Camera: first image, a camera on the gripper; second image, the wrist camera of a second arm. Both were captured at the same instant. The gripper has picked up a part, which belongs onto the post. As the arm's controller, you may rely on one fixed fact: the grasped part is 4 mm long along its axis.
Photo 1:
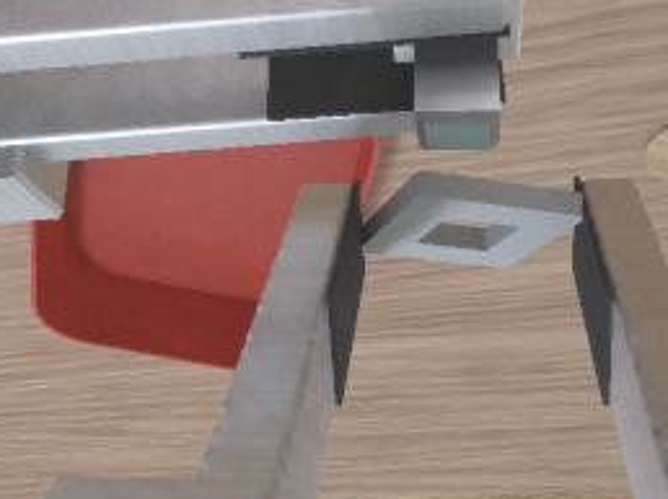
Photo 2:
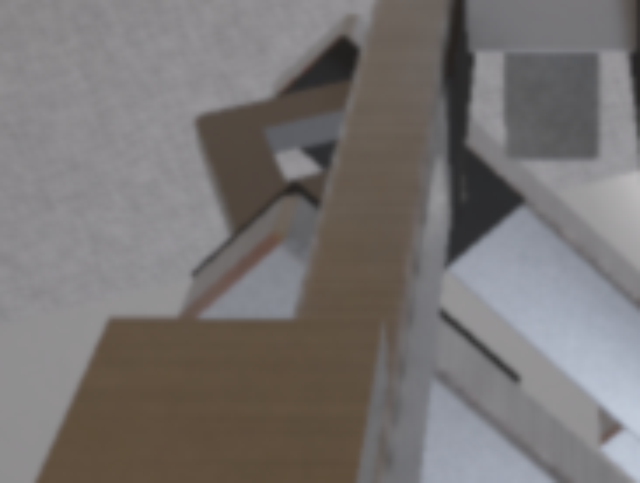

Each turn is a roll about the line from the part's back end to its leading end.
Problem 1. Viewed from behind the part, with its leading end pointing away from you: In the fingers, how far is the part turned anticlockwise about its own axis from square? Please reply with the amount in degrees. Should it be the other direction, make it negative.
-25
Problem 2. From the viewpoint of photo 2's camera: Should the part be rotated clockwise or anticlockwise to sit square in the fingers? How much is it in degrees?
Clockwise, 25°
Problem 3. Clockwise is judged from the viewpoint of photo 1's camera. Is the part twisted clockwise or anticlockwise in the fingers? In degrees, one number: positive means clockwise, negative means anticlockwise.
+25
